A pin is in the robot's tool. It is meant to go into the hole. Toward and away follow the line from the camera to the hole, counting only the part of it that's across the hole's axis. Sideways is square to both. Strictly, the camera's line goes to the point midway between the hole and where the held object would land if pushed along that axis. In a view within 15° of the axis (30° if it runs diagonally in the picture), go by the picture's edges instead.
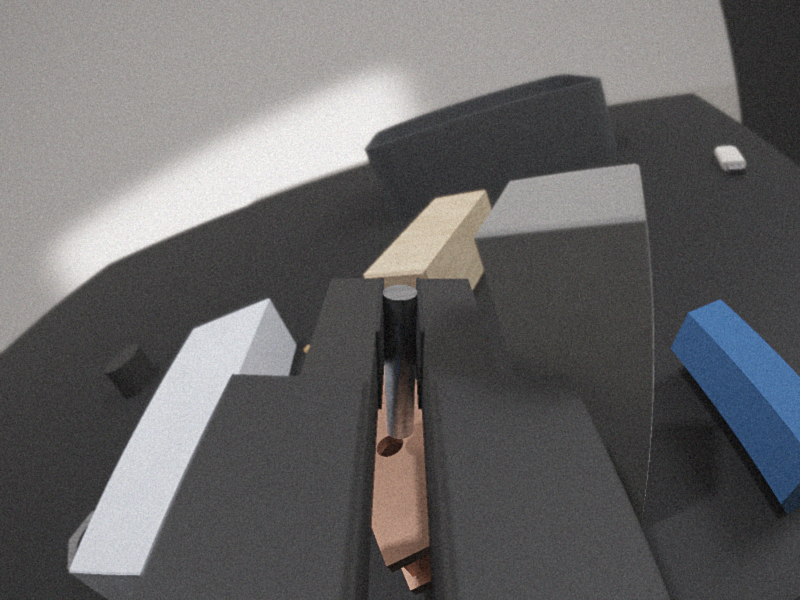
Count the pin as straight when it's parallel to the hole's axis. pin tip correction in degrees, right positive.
19.9

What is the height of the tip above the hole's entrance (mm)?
8.4 mm

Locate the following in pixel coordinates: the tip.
(399,429)

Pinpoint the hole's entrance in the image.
(389,445)

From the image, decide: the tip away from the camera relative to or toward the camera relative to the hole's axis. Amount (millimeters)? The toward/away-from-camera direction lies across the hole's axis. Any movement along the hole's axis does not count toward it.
Toward, 4.9 mm

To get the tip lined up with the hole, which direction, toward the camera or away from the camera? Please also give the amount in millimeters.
Away, 4.9 mm

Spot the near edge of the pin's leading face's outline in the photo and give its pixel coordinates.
(405,438)

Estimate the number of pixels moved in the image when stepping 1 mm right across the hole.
3.4

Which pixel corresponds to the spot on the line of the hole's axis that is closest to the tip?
(378,427)

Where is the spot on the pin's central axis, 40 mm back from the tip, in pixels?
(399,299)

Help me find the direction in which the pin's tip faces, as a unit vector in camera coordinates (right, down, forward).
[0.00, 0.89, 0.46]

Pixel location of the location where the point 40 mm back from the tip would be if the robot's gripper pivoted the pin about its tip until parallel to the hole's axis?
(337,312)

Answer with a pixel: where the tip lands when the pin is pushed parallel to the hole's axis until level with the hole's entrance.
(410,447)
